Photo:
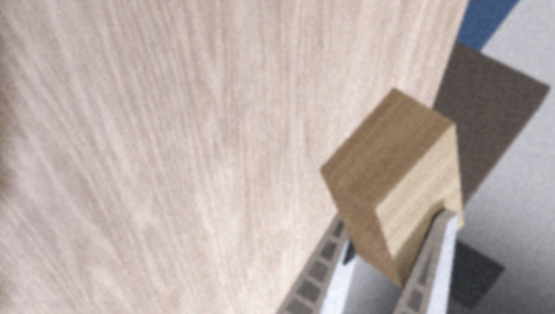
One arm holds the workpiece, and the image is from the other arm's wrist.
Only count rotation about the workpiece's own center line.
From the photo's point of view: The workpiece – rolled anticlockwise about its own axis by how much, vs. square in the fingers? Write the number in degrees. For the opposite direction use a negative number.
-6.7

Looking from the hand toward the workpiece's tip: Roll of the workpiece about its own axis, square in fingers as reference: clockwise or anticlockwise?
anticlockwise

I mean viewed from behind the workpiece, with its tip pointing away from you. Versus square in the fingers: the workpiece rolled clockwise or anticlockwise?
anticlockwise

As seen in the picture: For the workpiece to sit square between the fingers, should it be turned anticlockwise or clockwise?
anticlockwise
